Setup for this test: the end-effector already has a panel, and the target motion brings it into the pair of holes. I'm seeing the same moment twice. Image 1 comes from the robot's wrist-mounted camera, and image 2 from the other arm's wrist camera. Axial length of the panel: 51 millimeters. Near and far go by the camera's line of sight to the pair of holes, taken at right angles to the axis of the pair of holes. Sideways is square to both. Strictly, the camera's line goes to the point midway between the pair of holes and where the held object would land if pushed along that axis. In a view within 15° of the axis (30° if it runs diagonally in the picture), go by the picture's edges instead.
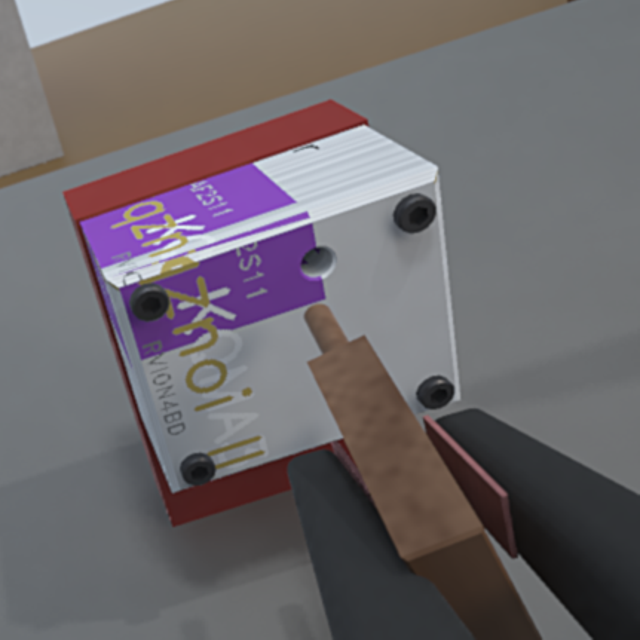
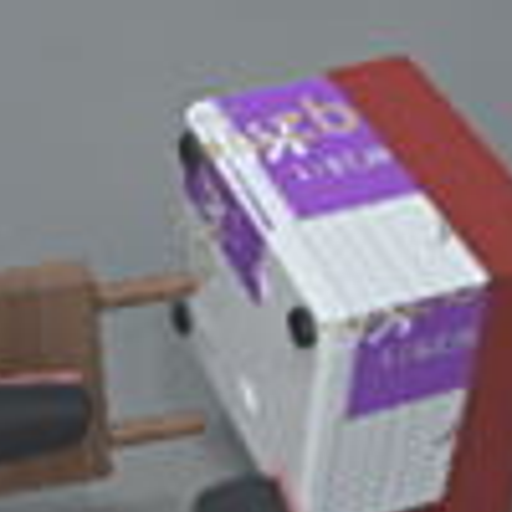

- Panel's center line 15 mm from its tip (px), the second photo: [104, 369]
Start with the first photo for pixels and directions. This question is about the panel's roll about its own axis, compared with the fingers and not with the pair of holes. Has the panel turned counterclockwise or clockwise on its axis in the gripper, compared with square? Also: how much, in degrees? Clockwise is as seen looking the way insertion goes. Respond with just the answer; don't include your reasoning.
Counterclockwise, 15°
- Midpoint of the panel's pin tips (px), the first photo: [347, 367]
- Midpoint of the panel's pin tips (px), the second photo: [197, 353]
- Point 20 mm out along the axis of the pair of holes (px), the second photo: [136, 364]
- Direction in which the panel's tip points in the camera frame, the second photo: [0.99, -0.14, 0.03]
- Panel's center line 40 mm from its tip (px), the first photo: [455, 563]
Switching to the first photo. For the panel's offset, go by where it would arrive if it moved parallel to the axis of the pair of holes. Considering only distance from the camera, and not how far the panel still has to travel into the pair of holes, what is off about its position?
It is too far from the camera
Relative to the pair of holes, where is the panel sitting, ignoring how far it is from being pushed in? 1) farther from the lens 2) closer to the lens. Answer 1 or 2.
1
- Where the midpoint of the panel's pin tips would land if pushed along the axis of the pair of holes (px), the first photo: [323, 339]
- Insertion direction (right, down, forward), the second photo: [0.97, -0.19, 0.16]
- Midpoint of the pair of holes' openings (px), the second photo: [255, 334]
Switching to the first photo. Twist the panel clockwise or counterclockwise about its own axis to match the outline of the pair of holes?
Clockwise
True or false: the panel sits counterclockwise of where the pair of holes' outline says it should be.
True.
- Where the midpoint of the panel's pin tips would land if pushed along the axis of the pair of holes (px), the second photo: [251, 340]
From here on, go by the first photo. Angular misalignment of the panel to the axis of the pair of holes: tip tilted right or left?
Right
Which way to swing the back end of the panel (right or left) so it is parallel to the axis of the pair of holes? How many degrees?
Right, 8°
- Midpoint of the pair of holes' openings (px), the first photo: [329, 325]
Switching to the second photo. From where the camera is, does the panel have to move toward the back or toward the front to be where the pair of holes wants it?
front
